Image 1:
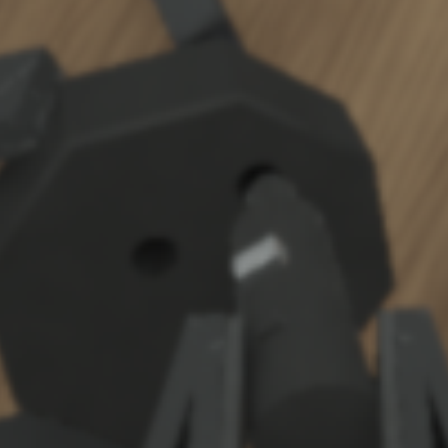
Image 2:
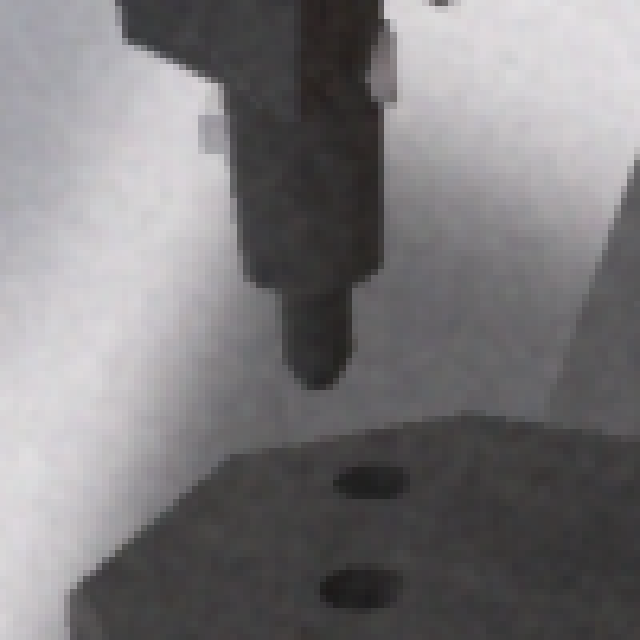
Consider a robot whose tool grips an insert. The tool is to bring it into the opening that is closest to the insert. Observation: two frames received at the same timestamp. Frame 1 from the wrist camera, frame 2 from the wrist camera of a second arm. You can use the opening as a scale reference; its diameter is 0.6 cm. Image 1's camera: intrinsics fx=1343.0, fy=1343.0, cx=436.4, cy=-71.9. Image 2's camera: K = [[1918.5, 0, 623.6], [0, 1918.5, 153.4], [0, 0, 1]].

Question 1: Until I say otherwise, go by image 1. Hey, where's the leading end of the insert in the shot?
(268, 183)
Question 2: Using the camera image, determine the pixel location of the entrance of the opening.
(259, 184)
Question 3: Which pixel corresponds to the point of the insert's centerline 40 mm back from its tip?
(317, 431)
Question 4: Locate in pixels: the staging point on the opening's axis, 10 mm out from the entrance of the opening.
(276, 229)
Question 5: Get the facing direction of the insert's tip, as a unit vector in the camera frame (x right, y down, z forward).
[-0.22, -0.40, 0.89]
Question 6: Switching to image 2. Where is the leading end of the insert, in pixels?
(318, 381)
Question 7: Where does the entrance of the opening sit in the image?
(373, 481)
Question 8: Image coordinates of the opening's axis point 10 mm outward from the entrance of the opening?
(371, 359)
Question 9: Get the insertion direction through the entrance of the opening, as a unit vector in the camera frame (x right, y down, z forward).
[-0.03, 0.95, 0.30]
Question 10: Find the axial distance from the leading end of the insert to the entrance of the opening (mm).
7.3 mm
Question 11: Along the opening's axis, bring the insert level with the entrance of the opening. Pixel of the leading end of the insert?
(320, 469)
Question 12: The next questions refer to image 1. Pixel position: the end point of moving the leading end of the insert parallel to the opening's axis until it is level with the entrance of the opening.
(256, 152)
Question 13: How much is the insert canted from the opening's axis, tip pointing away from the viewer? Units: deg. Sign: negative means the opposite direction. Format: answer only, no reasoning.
0
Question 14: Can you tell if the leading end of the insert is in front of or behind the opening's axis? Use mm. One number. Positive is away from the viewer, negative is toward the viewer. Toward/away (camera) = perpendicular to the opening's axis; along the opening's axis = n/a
-4.5
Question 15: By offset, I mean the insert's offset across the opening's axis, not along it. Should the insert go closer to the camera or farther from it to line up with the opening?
Farther
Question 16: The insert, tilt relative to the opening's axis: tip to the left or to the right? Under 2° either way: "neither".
right
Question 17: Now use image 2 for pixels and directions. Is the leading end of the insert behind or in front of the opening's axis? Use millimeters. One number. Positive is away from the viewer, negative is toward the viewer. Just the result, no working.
2.5
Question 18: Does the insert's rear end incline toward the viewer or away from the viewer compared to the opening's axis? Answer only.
toward
